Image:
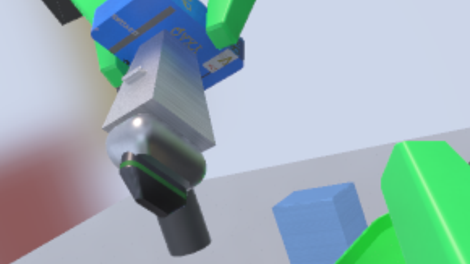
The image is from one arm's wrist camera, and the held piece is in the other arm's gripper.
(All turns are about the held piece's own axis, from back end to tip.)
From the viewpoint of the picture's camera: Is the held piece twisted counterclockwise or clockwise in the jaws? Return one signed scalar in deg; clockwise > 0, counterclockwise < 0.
-14

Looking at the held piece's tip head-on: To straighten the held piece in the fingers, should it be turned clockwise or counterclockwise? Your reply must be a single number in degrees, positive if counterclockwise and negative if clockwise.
-14
